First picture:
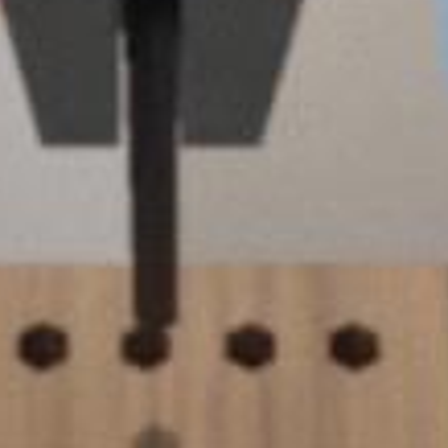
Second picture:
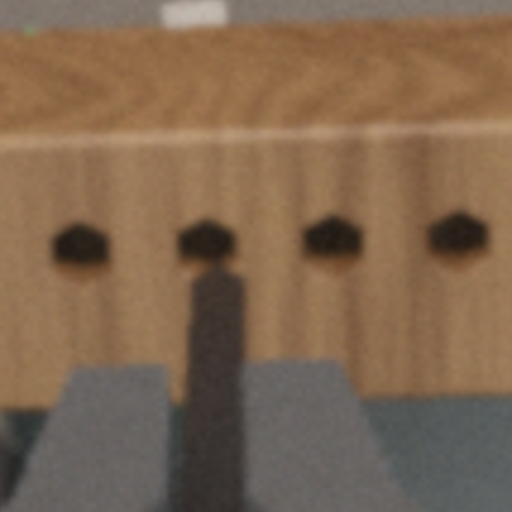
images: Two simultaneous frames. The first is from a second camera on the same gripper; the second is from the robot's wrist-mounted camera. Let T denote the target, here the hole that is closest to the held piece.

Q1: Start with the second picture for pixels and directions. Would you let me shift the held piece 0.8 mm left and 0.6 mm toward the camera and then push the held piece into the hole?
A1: Yes. It's already straight, so go ahead.
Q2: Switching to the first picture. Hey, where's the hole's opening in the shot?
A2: (146, 346)
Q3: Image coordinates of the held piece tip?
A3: (155, 313)
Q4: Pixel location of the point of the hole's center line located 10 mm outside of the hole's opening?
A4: (145, 284)
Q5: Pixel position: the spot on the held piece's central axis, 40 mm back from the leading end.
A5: (151, 4)
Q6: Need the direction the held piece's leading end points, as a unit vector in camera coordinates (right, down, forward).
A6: [0.00, 0.37, 0.93]
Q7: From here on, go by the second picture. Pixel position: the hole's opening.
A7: (206, 251)
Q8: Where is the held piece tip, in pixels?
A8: (218, 292)
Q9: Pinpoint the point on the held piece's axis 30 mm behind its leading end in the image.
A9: (214, 471)
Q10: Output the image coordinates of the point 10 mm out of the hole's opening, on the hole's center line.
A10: (205, 301)
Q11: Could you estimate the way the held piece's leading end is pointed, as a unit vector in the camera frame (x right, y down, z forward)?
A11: [0.00, -0.42, 0.91]
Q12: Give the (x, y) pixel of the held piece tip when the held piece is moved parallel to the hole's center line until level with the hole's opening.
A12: (218, 259)
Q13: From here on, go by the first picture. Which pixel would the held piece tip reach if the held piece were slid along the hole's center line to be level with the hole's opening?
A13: (156, 353)
